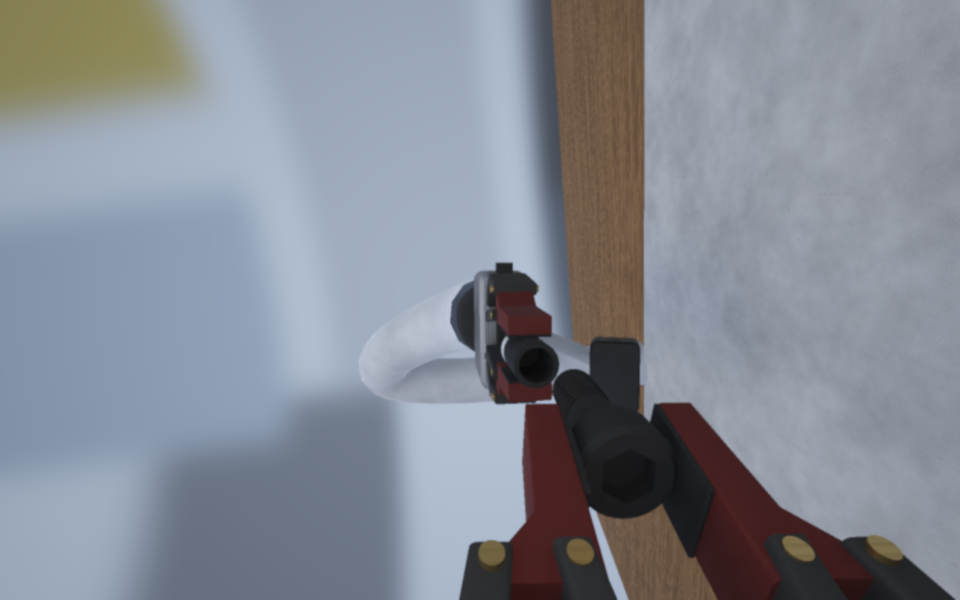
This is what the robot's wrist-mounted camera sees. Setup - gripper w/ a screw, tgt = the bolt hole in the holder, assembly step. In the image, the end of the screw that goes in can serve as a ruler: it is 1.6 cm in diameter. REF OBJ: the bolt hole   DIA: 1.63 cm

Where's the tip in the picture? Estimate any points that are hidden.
(572, 388)
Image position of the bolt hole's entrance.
(536, 365)
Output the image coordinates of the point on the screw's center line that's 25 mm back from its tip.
(592, 418)
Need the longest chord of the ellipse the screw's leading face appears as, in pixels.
39 px
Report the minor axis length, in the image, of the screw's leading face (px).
36 px
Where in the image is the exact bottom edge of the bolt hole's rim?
(536, 383)
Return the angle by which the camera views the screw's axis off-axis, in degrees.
25 deg
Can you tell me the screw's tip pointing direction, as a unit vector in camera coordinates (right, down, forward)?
[-0.01, -0.16, 0.99]
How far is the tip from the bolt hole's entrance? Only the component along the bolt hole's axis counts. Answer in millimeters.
33 mm
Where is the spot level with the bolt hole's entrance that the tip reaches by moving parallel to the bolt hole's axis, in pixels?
(549, 366)
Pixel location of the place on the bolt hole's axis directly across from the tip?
(556, 386)
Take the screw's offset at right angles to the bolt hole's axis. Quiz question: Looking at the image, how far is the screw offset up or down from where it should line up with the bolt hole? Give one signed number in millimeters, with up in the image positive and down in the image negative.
-1 mm
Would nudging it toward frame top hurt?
No
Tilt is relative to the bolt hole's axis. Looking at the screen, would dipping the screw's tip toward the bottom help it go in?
Yes
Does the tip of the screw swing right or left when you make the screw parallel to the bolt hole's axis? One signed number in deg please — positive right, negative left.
-4
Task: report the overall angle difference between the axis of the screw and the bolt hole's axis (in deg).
7 deg
